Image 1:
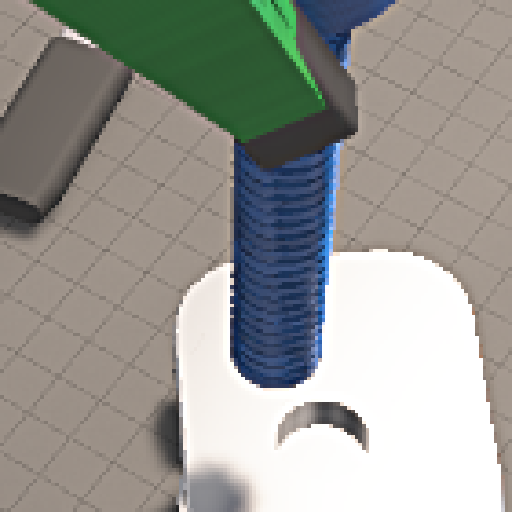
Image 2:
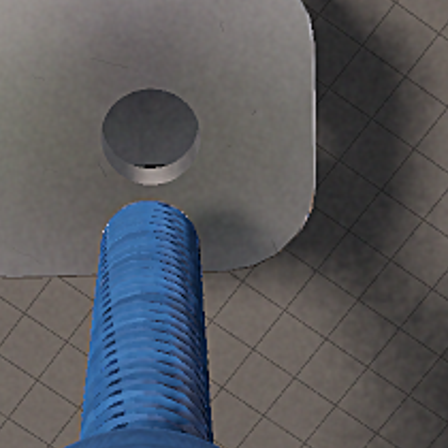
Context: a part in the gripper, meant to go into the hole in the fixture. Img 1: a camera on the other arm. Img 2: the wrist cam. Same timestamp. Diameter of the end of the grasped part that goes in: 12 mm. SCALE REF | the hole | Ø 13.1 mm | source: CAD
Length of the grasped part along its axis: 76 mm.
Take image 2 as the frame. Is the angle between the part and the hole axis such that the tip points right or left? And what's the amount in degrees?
Right, 1°
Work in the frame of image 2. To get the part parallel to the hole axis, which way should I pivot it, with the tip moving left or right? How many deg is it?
Left, 1°
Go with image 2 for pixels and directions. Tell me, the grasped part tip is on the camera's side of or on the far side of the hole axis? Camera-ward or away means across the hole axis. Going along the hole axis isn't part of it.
Far side
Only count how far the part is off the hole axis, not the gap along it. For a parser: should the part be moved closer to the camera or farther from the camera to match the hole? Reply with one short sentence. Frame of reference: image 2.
It should be moved closer to the camera.
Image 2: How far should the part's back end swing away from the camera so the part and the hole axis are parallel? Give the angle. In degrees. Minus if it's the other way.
0
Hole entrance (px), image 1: x=323, y=439
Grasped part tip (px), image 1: x=276, y=354
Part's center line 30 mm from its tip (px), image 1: x=284, y=203
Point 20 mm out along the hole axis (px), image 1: x=331, y=357
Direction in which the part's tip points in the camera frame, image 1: [0.00, 0.50, 0.87]
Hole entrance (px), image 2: x=150, y=137
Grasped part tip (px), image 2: x=149, y=244
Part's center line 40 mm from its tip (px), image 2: x=147, y=397
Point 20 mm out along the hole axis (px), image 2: x=152, y=186
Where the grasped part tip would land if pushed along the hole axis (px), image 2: x=148, y=188
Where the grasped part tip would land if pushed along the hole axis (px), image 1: x=271, y=439
